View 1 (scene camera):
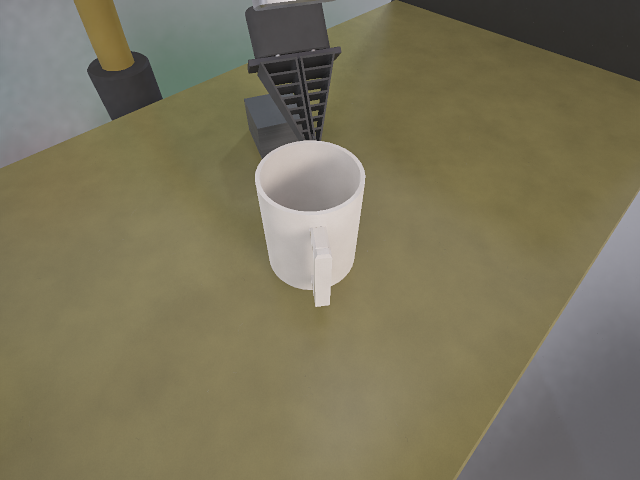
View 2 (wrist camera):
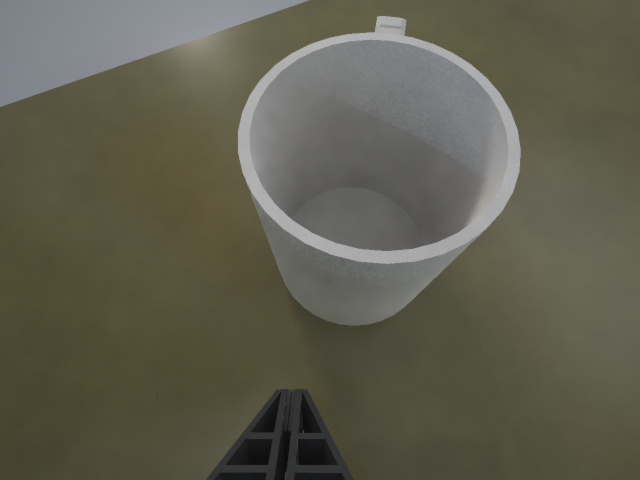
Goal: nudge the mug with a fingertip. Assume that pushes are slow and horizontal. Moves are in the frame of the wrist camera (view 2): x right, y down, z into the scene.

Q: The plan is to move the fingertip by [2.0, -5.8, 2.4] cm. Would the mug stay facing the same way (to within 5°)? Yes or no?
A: Yes

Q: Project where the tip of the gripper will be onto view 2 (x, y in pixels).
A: [347, 234]

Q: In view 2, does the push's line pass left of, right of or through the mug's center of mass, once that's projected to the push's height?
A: Through it
